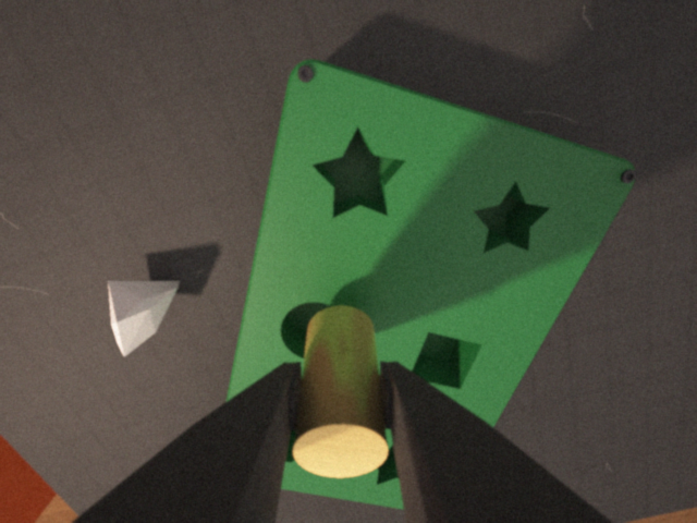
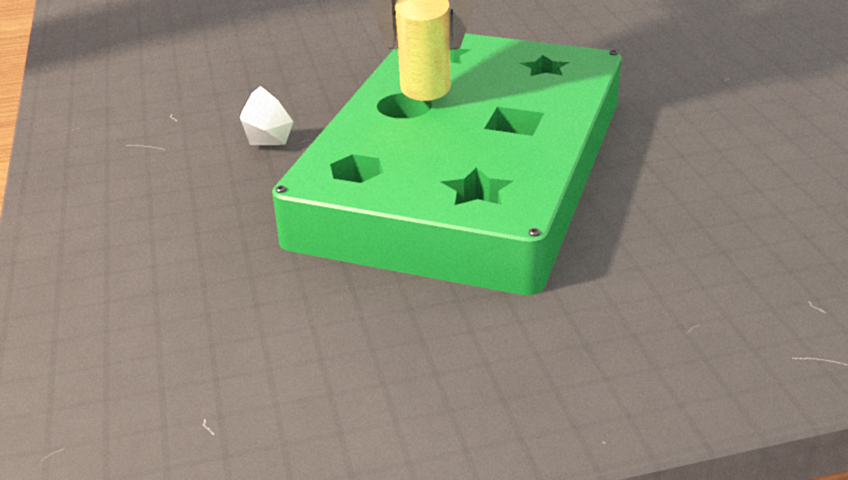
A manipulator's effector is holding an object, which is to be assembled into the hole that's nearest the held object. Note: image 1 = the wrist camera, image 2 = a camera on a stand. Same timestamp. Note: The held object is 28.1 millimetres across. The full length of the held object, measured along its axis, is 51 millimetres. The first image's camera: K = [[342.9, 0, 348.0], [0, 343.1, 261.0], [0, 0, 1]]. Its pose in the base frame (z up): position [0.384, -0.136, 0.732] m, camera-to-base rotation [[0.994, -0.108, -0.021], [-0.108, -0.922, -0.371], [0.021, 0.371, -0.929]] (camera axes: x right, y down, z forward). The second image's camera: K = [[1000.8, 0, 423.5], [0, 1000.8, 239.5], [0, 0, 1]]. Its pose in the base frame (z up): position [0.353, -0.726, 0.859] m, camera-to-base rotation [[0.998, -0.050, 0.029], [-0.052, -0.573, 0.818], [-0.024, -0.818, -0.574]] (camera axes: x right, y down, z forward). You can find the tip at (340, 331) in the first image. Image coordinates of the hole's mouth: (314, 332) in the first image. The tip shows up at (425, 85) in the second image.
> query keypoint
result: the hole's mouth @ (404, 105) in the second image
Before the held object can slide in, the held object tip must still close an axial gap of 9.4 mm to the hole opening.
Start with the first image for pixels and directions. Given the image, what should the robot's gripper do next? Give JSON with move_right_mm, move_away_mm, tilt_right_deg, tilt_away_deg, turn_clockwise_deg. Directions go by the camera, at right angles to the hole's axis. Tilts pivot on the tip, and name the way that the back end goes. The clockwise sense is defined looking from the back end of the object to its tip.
{"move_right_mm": -11.4, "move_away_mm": 7.3, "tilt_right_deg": -1, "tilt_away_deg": -10, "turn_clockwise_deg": 0}
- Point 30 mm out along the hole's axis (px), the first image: (309, 377)
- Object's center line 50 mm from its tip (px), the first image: (340, 448)
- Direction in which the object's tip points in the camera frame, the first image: [-0.02, -0.53, 0.85]
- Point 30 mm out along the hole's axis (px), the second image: (402, 56)
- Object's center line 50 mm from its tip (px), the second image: (422, 7)
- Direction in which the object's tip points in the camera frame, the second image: [0.04, 0.71, 0.71]
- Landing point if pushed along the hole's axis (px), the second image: (426, 100)
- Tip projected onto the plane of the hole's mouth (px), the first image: (340, 319)
